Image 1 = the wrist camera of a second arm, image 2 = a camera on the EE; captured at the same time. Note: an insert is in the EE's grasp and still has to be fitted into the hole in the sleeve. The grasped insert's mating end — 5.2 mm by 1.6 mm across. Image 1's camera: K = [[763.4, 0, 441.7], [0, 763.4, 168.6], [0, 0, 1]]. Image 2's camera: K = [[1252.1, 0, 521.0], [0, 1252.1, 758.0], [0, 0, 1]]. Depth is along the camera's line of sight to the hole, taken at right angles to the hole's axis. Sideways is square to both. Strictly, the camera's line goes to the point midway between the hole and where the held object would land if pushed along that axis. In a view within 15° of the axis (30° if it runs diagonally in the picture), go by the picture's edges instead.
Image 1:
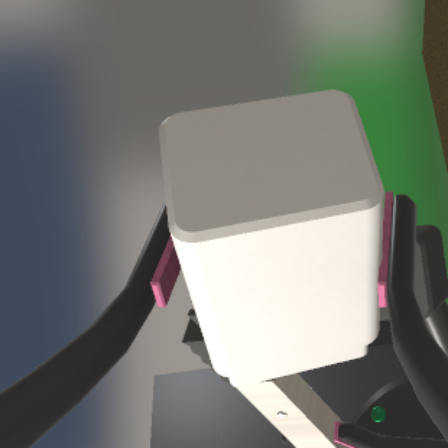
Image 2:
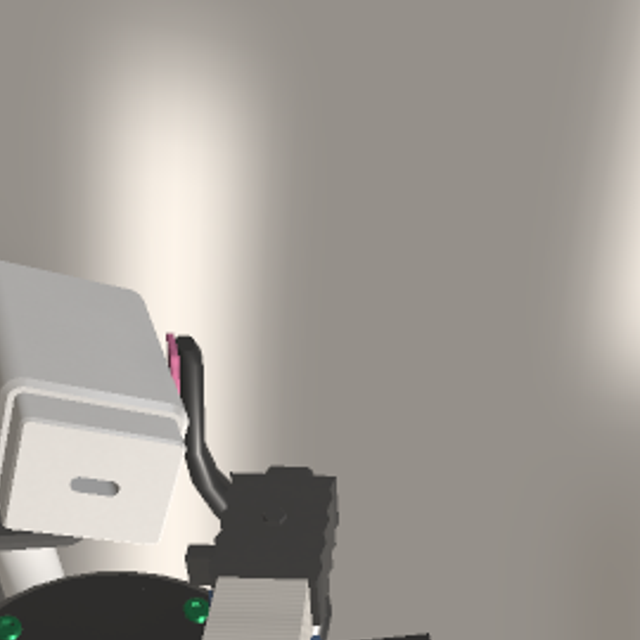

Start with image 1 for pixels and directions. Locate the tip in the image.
(200, 311)
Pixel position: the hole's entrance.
(291, 324)
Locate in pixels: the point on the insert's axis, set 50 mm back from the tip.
(313, 427)
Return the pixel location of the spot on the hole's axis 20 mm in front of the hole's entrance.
(300, 385)
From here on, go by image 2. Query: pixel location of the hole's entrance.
(94, 486)
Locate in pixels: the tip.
(290, 472)
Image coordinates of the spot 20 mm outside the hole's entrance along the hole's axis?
(123, 589)
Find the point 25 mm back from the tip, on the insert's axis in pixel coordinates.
(261, 626)
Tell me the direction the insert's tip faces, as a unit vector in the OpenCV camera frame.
[-0.01, -0.74, 0.67]
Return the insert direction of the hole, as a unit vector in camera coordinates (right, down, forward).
[-0.36, -0.71, 0.61]
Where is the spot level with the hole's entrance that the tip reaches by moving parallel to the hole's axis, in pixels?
(246, 374)
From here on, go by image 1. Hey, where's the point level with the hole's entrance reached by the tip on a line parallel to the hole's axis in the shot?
(179, 243)
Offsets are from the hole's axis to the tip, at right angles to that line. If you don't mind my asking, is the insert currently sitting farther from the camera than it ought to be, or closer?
farther
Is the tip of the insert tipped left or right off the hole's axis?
Left
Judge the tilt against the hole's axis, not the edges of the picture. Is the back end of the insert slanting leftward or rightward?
It slants rightward.
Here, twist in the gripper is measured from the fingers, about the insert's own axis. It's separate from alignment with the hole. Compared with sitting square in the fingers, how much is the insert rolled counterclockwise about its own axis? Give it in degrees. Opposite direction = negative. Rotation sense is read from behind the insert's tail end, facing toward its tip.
0
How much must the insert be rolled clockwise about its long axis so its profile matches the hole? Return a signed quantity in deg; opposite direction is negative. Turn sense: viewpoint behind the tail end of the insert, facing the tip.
22
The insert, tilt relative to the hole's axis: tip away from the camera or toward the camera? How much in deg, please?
Away, 9°
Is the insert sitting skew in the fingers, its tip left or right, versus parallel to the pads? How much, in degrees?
0°
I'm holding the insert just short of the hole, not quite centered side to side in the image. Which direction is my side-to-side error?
Leftward.
